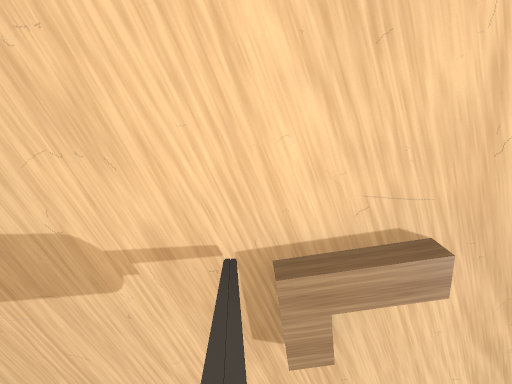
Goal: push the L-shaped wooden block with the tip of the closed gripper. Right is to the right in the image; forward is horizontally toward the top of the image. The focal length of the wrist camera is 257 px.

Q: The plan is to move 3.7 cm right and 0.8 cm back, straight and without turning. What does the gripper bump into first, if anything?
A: The L-shaped wooden block
